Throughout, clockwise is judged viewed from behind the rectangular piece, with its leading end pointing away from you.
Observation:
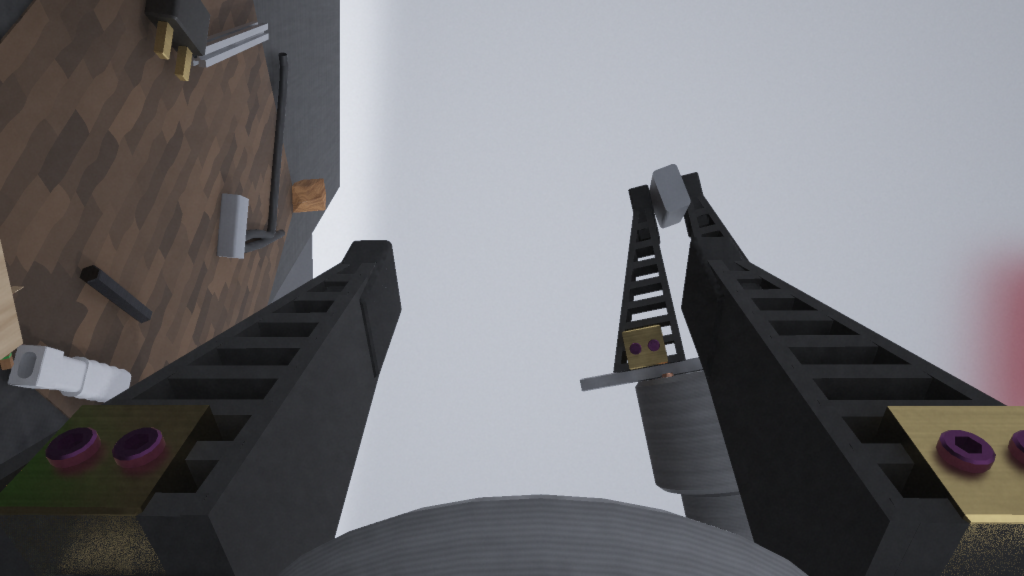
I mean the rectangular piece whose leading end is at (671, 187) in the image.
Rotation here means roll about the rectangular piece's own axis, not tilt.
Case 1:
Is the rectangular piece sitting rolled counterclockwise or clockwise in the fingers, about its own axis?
Clockwise
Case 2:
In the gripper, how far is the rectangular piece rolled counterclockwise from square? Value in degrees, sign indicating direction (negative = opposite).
-8
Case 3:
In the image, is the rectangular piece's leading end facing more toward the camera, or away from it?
Toward
